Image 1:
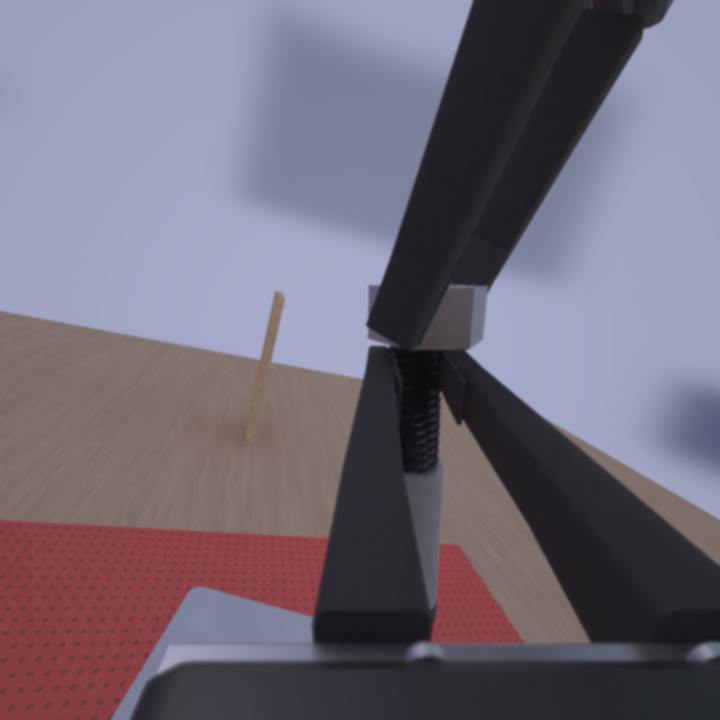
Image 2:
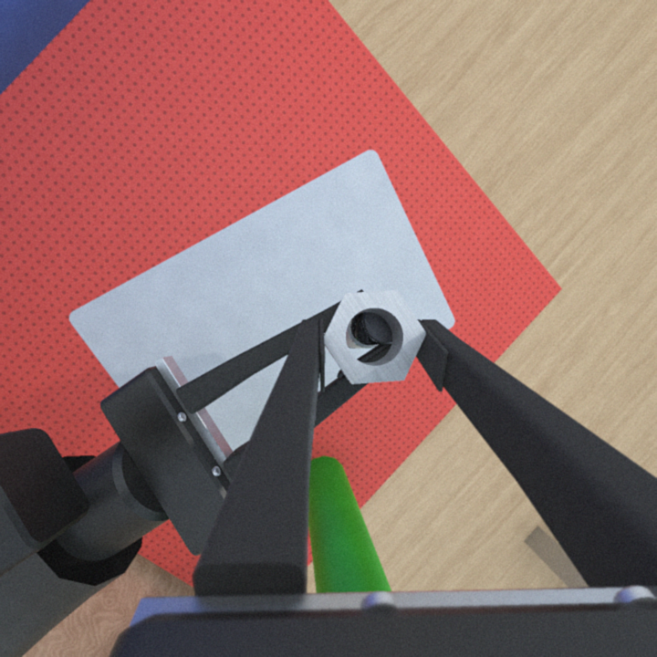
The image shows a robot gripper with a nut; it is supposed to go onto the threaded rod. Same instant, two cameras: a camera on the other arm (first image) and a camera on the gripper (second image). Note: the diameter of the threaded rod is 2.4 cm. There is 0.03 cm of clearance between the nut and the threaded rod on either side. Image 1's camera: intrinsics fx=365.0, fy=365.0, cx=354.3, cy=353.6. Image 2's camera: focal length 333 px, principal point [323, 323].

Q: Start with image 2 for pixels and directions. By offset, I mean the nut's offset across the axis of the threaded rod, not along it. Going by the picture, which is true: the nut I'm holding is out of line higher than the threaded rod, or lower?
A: lower

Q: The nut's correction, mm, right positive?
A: 9.8 mm

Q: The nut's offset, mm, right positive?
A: -9.8 mm
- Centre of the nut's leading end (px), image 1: [425, 339]
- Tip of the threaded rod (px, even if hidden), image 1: [416, 335]
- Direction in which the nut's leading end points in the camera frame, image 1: [-0.01, 0.98, 0.21]
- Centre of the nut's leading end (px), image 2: [367, 337]
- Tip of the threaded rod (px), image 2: [387, 320]
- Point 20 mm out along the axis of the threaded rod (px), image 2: [397, 316]
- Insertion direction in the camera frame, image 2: [-0.03, 0.07, 1.00]
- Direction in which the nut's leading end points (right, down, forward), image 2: [-0.02, 0.06, 1.00]
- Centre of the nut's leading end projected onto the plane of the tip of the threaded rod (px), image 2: [367, 337]
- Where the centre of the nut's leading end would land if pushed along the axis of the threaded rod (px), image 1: [425, 340]

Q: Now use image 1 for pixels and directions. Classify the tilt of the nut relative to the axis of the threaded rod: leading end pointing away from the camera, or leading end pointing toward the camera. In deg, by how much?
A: Away, 1°
